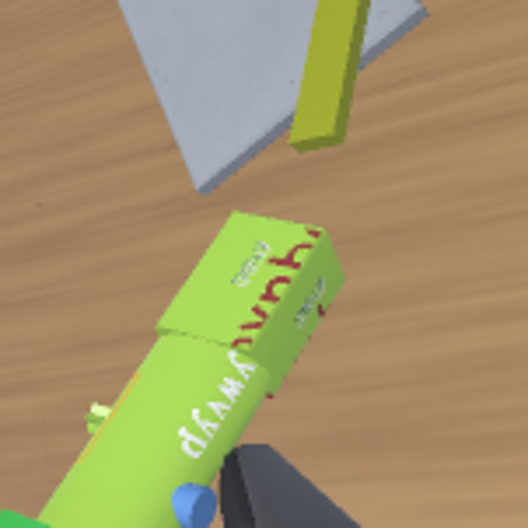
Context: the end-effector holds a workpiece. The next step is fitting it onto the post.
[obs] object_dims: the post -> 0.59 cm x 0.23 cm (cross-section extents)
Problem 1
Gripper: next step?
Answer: Swing the workpiece's back end 18.8° right and 6.7° away from the camera, pivoting on its leading end. Twist it 11.5° counterclockwise, as seen from its back end. Shift the workpiece 0.6 mm right and 1.5 mm away from the camera. Then push it straight on.
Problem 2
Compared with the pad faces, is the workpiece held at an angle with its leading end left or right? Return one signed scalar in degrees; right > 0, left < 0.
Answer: 32.2
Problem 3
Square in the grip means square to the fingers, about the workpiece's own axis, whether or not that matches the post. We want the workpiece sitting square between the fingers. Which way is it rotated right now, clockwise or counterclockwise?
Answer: Right now it's rotated counterclockwise, by 27.3°.
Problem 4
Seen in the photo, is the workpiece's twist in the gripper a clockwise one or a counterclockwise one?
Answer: It's a counterclockwise twist.
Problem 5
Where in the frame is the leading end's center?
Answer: [290, 244]
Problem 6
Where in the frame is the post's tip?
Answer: [316, 143]
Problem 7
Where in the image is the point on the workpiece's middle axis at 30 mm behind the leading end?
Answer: [146, 466]
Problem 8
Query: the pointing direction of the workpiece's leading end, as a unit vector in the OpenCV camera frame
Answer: [0.50, -0.78, 0.39]
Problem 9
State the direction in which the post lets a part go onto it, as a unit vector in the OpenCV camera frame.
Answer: [0.19, -0.93, 0.31]
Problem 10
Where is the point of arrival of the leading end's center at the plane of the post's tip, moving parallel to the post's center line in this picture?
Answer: [311, 135]
